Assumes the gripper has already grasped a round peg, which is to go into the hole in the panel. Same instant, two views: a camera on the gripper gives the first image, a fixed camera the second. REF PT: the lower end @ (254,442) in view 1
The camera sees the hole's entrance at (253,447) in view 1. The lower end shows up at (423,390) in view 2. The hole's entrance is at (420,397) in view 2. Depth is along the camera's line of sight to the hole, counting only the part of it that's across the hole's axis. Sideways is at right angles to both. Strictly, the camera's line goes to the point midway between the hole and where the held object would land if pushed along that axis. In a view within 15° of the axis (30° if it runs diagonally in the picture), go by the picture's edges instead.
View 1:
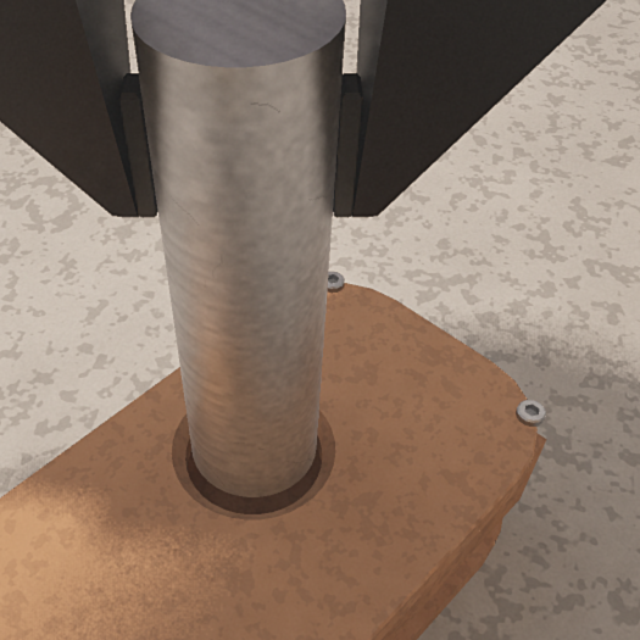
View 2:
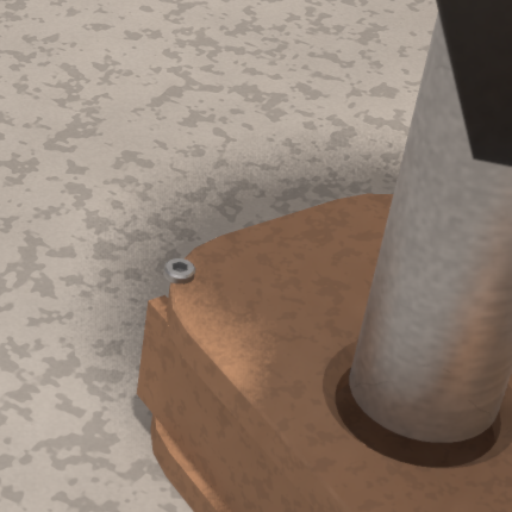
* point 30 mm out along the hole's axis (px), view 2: (470,222)
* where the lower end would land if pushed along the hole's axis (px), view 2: (421,397)
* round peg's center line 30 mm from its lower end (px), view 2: (474,212)

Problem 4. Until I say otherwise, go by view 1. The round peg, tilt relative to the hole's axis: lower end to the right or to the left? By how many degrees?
0°
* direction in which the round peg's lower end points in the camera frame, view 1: [0.00, 0.64, 0.77]
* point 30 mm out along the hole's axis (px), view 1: (248,316)
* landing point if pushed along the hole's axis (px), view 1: (254,447)
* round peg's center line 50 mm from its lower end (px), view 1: (244,182)
